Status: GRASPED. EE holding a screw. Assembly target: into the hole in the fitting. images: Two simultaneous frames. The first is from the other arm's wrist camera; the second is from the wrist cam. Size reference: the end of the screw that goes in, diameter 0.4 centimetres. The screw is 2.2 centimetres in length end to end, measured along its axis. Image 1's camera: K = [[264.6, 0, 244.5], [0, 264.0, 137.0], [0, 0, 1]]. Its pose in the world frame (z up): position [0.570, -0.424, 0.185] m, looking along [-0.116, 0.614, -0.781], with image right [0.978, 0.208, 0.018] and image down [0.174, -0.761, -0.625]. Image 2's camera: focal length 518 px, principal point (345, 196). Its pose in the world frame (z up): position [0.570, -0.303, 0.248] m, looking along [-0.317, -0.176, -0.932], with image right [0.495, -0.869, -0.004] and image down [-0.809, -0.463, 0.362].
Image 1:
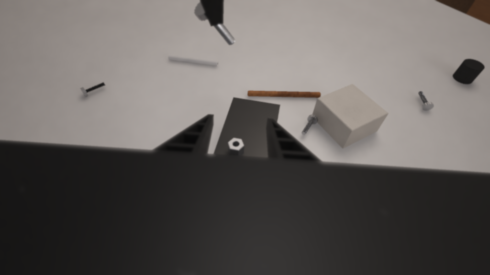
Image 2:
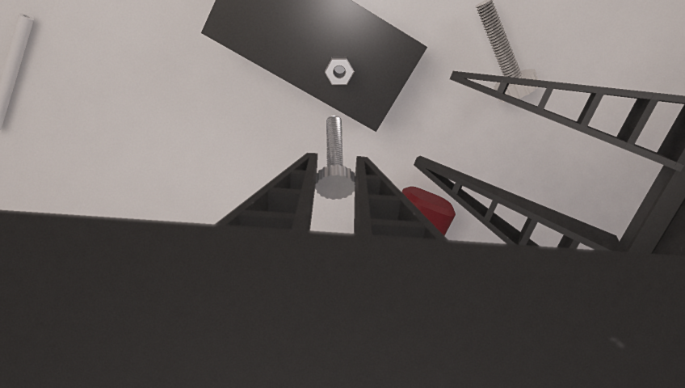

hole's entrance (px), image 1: (235, 143)
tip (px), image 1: (231, 41)
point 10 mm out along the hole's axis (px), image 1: (235, 134)
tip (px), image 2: (334, 120)
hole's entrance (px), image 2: (339, 72)
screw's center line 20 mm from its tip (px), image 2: (335, 181)
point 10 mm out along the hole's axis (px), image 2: (338, 75)
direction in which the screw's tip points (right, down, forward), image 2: [-0.03, -0.81, 0.59]
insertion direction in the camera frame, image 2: [0.00, -0.36, 0.93]
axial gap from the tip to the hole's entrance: 0.0795 m
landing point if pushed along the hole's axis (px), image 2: (339, 75)
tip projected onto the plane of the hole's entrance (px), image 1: (234, 144)
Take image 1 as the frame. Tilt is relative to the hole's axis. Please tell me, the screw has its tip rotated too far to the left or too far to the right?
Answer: Too far to the right.
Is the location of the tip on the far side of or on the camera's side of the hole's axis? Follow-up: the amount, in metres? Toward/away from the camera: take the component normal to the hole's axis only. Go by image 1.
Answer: camera's side, 0.0003 m
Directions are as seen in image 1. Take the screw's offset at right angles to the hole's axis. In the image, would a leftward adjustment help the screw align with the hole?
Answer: No
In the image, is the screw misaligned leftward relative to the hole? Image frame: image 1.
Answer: Yes
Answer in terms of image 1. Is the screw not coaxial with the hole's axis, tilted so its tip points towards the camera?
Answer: no
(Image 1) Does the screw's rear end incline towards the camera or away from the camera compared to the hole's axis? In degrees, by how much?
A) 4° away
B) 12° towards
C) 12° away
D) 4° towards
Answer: B
